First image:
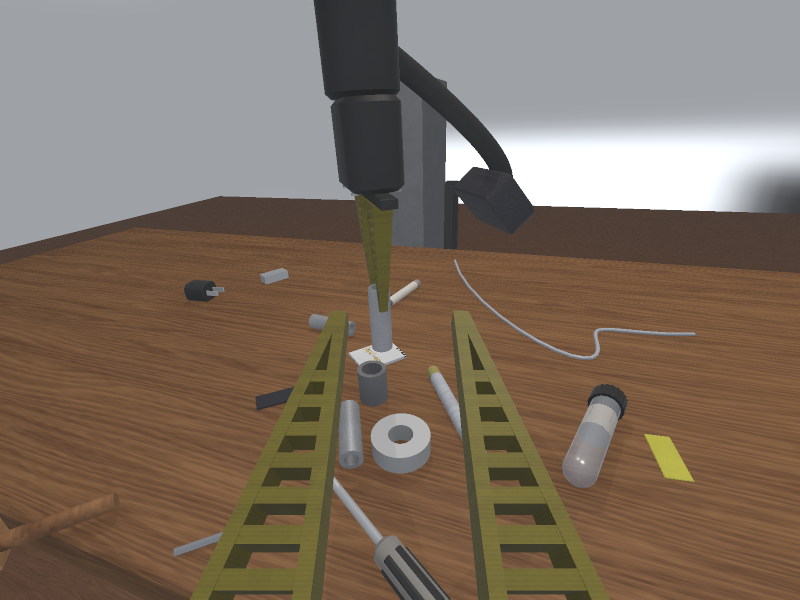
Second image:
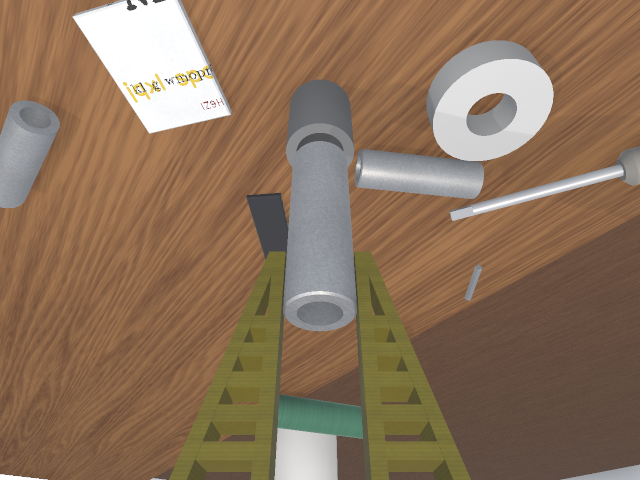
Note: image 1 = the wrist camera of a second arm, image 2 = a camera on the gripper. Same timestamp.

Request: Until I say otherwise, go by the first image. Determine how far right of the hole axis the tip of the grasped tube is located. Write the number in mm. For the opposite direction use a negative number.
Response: +10
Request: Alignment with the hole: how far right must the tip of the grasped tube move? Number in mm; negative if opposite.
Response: -10
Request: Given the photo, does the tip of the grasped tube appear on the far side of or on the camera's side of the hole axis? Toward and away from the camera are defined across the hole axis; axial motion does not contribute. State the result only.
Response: Far side
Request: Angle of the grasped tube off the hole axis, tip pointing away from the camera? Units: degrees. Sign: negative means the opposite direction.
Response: 0.0
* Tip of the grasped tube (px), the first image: (382, 346)
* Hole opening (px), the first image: (371, 368)
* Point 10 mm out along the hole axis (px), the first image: (370, 358)
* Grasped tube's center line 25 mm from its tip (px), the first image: (380, 318)
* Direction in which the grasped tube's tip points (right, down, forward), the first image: [0.04, 0.90, 0.42]
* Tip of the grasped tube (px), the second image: (320, 163)
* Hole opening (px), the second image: (320, 152)
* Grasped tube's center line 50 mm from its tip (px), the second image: (320, 310)
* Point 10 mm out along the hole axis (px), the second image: (320, 171)
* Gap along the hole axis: 18 mm
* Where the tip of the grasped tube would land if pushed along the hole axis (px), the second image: (320, 128)
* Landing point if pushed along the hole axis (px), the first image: (383, 366)
